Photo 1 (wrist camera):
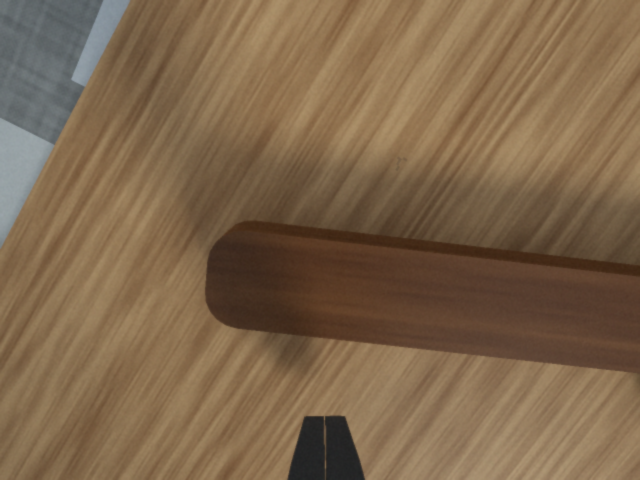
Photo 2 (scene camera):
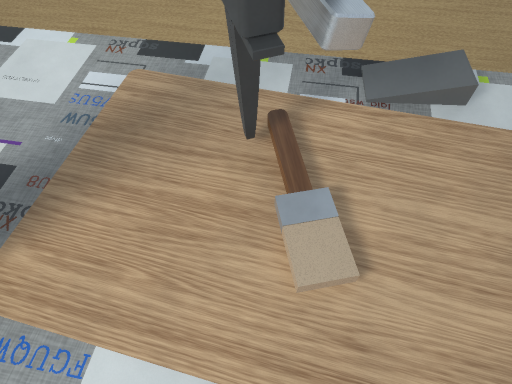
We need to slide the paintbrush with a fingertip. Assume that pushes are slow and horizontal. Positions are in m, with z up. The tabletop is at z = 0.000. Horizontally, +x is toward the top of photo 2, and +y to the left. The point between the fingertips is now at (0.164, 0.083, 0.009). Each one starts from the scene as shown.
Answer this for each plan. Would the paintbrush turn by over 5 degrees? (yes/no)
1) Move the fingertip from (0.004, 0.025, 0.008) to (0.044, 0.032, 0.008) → no
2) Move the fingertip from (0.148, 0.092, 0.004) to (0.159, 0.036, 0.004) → yes
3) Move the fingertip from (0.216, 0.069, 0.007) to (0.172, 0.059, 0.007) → no
